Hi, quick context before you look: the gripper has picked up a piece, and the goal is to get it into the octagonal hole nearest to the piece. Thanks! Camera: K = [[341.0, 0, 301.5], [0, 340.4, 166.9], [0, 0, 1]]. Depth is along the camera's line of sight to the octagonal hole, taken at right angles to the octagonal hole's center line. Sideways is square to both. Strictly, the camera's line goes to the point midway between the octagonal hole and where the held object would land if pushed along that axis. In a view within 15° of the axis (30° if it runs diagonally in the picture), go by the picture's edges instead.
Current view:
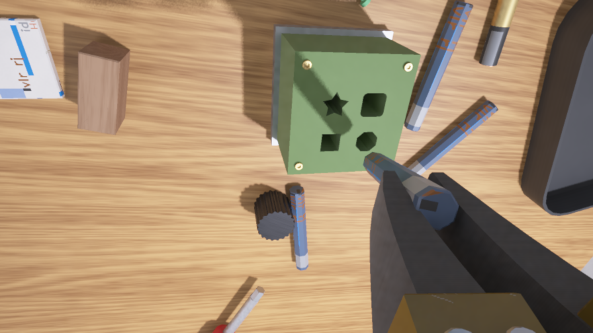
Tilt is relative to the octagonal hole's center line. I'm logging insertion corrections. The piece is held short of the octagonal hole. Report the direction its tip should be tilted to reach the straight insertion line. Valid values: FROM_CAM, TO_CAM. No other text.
TO_CAM
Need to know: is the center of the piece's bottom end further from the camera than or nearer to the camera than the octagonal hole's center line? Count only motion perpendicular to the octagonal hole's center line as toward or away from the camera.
nearer
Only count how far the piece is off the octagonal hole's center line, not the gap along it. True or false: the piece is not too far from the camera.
True
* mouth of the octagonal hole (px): (366, 141)
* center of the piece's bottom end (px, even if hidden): (374, 162)
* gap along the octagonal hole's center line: 2.17 cm
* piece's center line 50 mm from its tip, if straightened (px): (429, 238)
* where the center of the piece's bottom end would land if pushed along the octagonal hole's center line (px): (358, 141)
